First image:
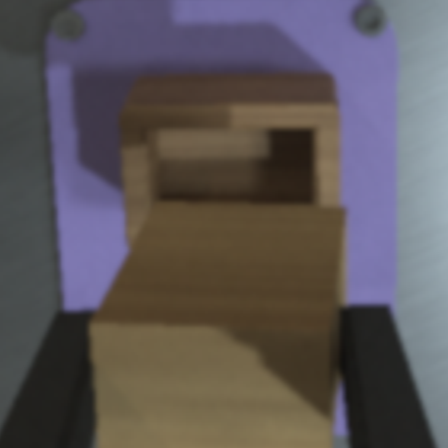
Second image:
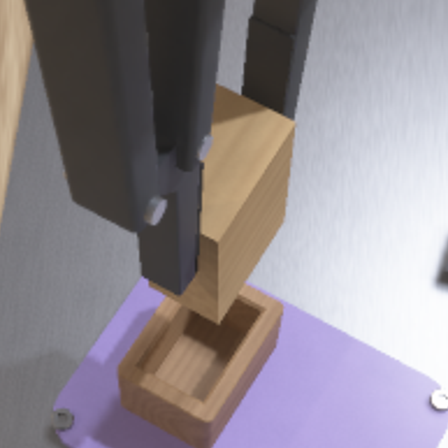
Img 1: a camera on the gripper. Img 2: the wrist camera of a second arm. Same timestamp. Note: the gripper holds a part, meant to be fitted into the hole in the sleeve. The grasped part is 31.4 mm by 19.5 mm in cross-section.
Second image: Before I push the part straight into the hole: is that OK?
No. Swing the part's tail end 5 degrees away from the camera, pivoting on its leading end. Move the part 0.3 cm left and 0.5 cm toward the camera. Then push it straight in.
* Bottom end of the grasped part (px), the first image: (252,259)
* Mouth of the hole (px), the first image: (231,180)
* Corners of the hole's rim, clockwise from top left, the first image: (145,131), (313,129), (314,227), (150,229)
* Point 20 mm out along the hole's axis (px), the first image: (225,219)
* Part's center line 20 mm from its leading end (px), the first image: (234,315)
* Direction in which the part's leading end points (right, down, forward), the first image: [0.10, -0.29, 0.95]
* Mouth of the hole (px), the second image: (201,337)
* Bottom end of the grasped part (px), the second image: (217,253)
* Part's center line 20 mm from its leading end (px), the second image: (216,213)
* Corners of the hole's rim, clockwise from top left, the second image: (199,277), (261,309), (202,400), (139,365)
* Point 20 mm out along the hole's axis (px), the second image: (202,302)
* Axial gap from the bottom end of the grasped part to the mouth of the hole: 3.6 cm
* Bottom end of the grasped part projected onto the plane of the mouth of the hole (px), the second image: (212,323)
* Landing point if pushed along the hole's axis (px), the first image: (258,182)
